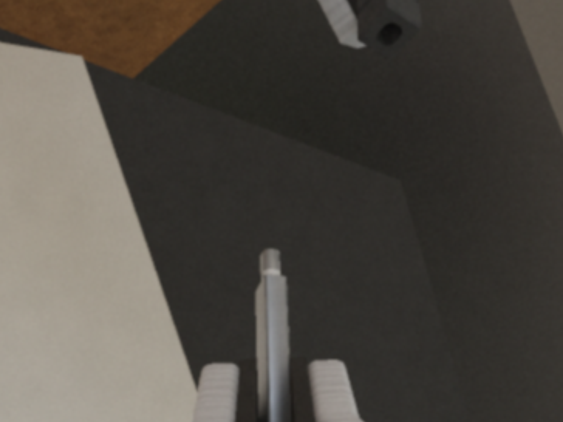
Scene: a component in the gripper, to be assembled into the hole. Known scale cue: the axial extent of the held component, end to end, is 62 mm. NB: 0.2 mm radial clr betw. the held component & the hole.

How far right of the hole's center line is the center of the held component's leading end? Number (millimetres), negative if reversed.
-17.0
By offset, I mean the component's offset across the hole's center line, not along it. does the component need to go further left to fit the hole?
no
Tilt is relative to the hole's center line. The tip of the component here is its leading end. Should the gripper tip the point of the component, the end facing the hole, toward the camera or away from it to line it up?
Away from it
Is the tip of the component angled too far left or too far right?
Too far left
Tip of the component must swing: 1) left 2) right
2
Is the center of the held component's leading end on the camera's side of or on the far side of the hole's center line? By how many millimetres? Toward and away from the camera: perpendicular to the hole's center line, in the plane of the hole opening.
24.1 mm to the far side
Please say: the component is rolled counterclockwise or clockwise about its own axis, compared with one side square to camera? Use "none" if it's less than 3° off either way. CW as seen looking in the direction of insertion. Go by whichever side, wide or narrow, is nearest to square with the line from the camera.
Clockwise
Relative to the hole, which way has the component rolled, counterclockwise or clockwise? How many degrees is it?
19° counterclockwise
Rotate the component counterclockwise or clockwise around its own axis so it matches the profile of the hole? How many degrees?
19° clockwise
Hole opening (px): (389, 34)
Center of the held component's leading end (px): (269, 253)
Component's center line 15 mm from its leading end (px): (272, 347)
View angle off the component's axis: 66°
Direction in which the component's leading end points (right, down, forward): [-0.04, -0.91, 0.42]
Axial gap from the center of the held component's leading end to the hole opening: 23.1 mm
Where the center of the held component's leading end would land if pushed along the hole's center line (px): (279, 152)
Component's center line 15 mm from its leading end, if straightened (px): (261, 334)
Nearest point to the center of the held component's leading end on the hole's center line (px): (395, 136)
